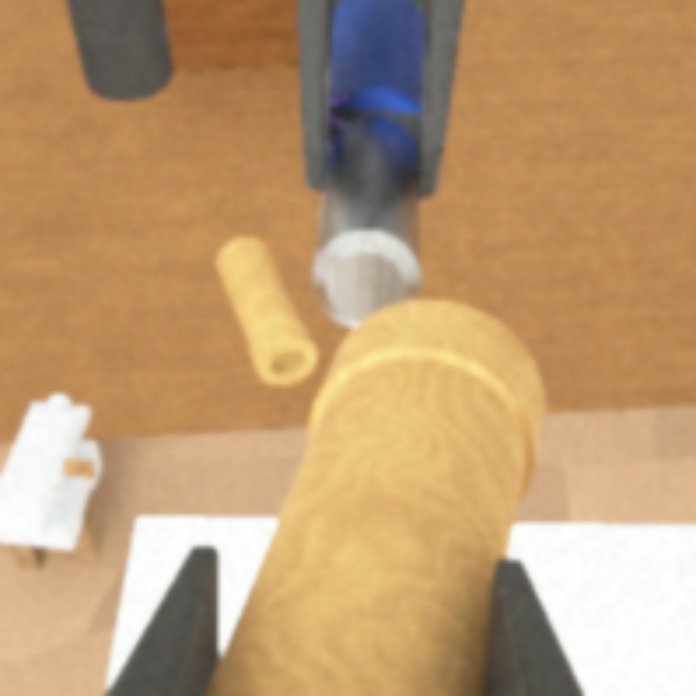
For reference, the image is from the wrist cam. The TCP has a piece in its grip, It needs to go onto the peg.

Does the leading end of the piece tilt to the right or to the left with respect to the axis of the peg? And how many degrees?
Right, 9°

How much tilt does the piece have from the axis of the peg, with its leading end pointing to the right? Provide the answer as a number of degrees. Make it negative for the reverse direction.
9

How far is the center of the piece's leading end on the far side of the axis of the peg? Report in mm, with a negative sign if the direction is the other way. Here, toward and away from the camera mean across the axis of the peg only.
6

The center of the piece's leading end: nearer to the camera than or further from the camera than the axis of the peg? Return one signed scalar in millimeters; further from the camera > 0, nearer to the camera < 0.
6

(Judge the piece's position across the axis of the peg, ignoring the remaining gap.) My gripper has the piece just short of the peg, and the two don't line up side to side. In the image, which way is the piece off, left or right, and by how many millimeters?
Right, 9 mm

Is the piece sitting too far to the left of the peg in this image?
No

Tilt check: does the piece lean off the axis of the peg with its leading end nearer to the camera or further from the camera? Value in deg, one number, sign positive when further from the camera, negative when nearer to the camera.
1

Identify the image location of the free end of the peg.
[366, 288]

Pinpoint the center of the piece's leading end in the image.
[436, 398]

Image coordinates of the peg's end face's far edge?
[366, 323]

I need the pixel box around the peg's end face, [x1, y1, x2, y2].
[327, 251, 405, 323]

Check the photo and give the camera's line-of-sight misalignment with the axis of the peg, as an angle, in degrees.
26°

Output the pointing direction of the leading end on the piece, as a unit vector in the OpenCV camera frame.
[0.17, -0.59, 0.79]

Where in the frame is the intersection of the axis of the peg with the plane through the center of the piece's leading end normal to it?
[363, 355]

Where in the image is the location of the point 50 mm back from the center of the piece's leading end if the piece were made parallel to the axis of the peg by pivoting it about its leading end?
[446, 681]

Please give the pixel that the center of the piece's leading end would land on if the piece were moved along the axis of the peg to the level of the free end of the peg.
[433, 328]

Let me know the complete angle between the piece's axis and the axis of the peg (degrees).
9°
